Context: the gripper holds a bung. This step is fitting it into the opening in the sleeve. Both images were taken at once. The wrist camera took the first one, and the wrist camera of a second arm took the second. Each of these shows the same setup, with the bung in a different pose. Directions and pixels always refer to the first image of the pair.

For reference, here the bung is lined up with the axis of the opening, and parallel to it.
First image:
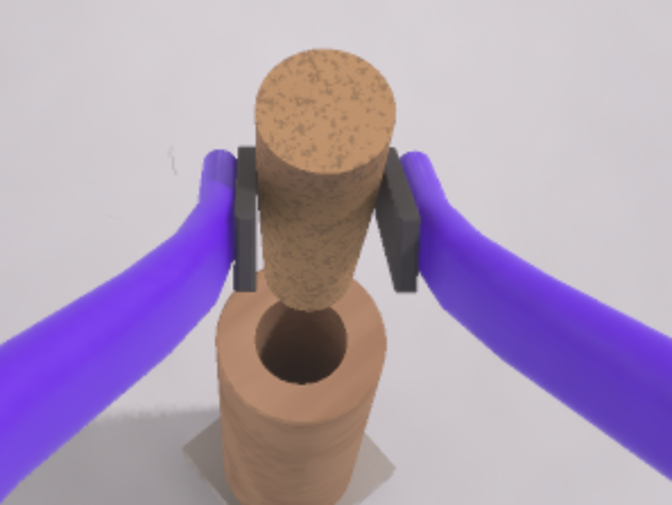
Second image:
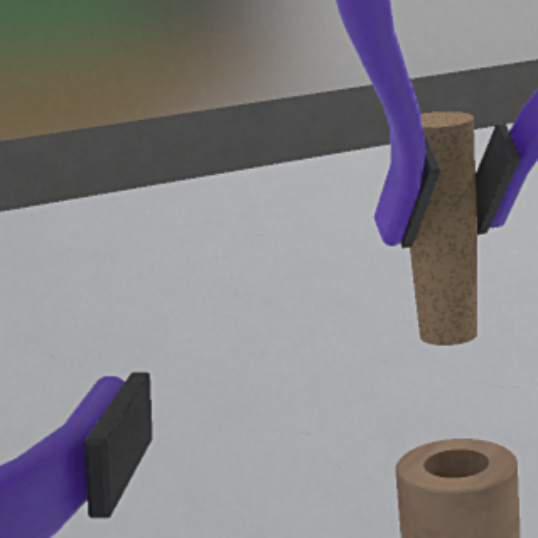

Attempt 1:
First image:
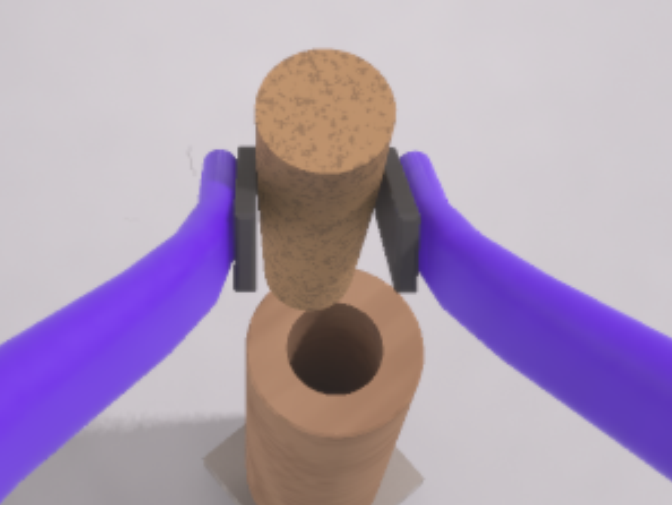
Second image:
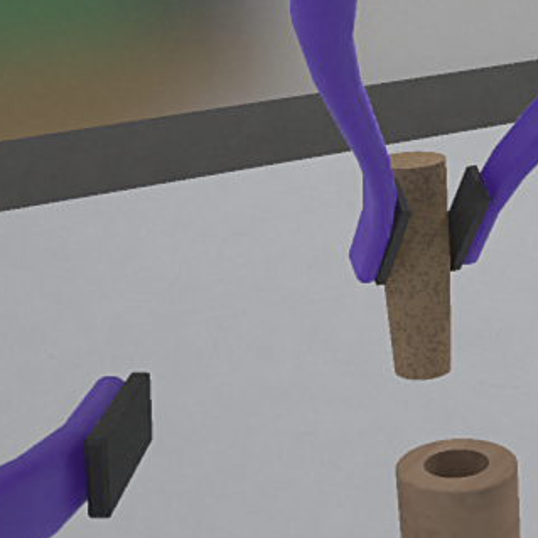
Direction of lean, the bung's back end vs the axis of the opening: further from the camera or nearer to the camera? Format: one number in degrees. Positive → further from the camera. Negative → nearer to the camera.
0
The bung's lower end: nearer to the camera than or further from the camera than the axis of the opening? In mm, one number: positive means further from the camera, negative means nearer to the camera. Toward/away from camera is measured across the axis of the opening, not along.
3
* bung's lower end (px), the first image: (308, 268)
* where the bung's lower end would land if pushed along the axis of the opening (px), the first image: (303, 322)

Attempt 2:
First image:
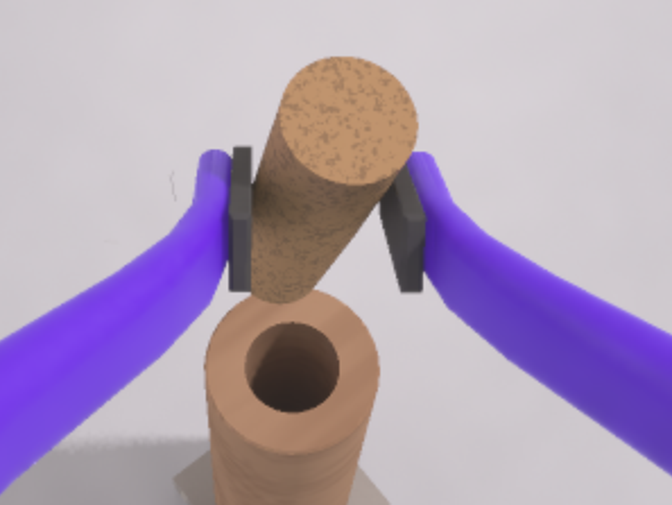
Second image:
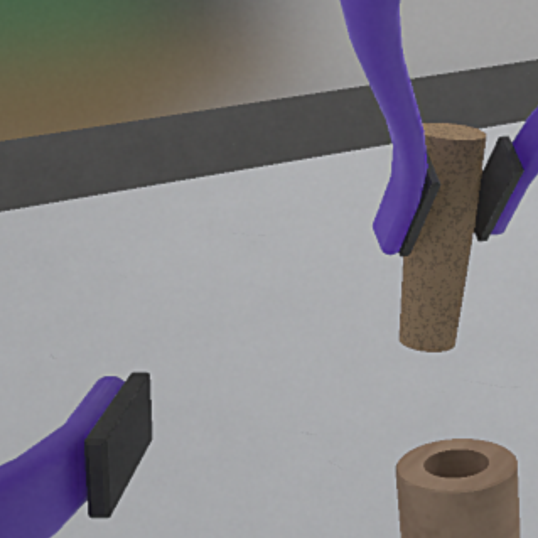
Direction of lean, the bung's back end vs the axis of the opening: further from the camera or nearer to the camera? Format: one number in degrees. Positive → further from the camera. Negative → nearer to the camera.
-3
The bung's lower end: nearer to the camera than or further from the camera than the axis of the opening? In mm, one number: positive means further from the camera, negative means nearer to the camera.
5
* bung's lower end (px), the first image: (278, 261)
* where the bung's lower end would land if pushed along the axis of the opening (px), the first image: (274, 332)

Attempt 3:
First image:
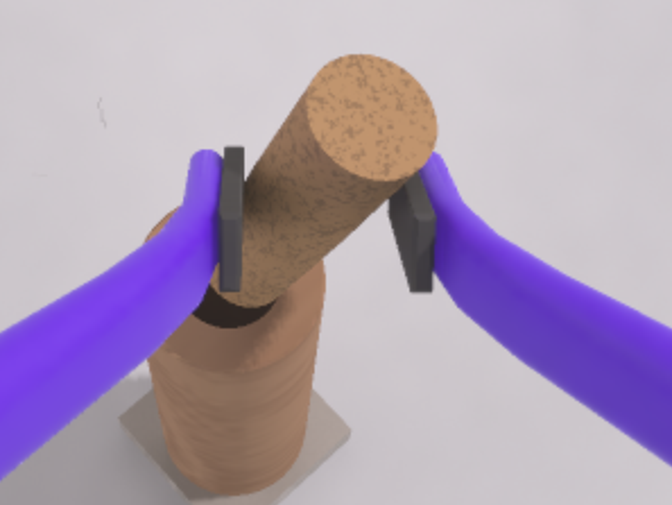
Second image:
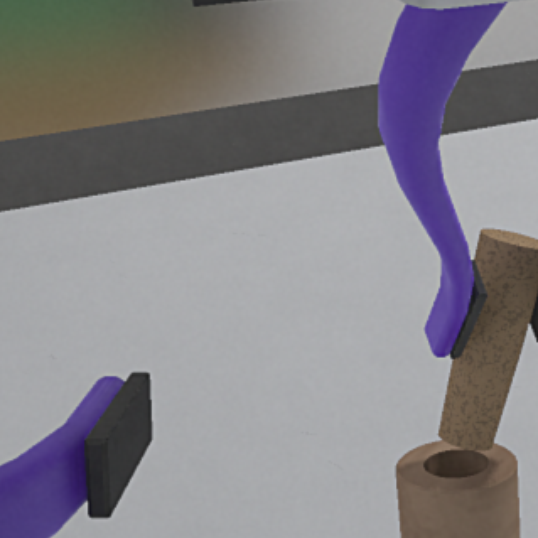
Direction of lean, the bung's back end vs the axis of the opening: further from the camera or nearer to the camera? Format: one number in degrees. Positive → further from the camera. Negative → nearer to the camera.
-1
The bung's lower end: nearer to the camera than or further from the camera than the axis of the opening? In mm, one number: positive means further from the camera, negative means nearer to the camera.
0
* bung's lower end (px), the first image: (246, 264)
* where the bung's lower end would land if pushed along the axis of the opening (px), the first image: (246, 277)

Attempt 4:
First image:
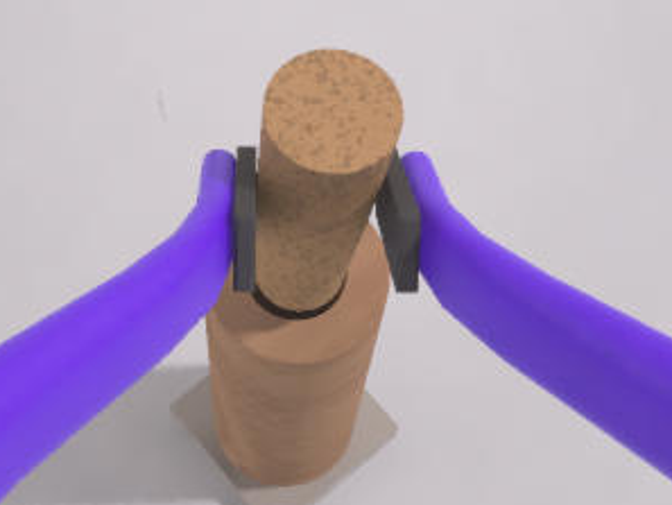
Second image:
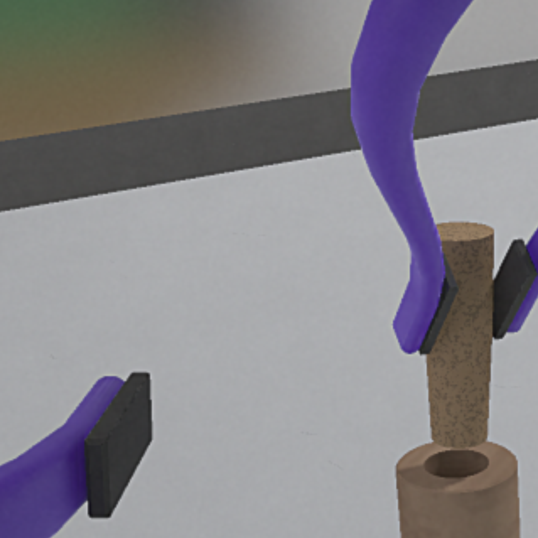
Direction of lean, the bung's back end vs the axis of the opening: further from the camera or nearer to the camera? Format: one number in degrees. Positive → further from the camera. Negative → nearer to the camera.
0
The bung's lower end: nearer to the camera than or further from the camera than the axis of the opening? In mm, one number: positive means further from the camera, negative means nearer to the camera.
-2
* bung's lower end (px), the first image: (298, 268)
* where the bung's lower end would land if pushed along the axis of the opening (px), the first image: (297, 287)
